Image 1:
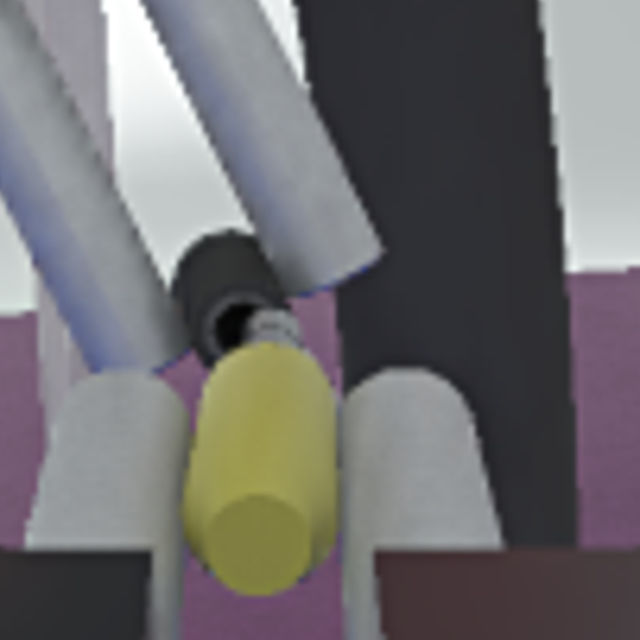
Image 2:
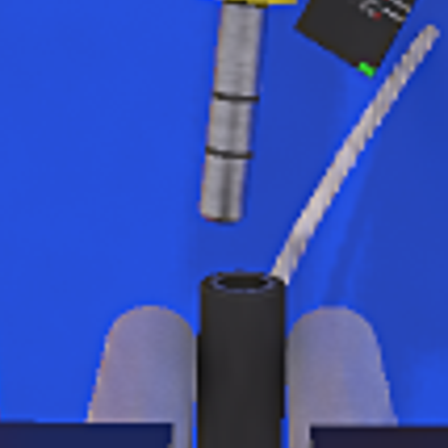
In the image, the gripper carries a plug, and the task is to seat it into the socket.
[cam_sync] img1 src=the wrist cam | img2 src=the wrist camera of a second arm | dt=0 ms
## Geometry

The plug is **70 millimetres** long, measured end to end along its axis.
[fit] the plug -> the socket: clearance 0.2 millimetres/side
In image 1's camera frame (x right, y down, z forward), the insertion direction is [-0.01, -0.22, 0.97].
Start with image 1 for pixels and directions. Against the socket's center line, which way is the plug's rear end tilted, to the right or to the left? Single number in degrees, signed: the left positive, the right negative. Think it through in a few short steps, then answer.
Leading end at x=272, y=335
50 mm back along its center line: x=263, y=469
If it were straight, that would be at x=309, y=435
The difference has a component of 44.9 px to the left
At about 11.43 px/mm, that's 44.9 / 11.43 = 3.9 mm
Its rear end leans asin(3.9 / 50) = 4° that way, so its leading end points to the right
Answer: 4

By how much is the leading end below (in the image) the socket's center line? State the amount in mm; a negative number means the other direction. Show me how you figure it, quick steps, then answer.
Leading end at x=272, y=335, socket at x=243, y=331
Gap along the axis ≈ 8.6 mm
Pushed straight in, it lands at x=267, y=321
Its miss has a component of 9.2 px toward the top of the picture
Scale that way ≈ 8.67 px/mm
Offset = 9.2 / 8.67 = 1.1 mm
Answer: -1.1

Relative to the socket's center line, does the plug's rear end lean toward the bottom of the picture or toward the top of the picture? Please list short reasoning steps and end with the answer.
Leading end at x=272, y=335
50 mm back along its center line: x=263, y=469
If it were straight, that would be at x=309, y=435
The difference has a component of 34.8 px toward the bottom of the picture
At about 11.16 px/mm, that's 34.8 / 11.16 = 3.1 mm
Its rear end leans asin(3.1 / 50) = 4° that way, so its leading end points toward the top of the picture
Answer: Down

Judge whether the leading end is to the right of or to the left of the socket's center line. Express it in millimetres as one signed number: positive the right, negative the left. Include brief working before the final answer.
Leading end at x=272, y=335, socket at x=243, y=331
Gap along the axis ≈ 8.6 mm
Pushed straight in, it lands at x=267, y=321
Its miss has a component of 24.8 px to the right
Scale that way ≈ 8.78 px/mm
Offset = 24.8 / 8.78 = 2.8 mm
Answer: 2.8

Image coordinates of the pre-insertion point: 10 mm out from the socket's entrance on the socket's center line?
x=247, y=347

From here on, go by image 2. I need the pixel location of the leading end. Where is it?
x=221, y=220

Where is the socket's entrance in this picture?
x=243, y=282

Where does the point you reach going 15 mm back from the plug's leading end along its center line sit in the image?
x=234, y=110

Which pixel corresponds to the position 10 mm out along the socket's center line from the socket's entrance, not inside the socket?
x=244, y=211

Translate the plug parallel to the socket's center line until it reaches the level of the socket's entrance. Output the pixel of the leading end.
x=220, y=281
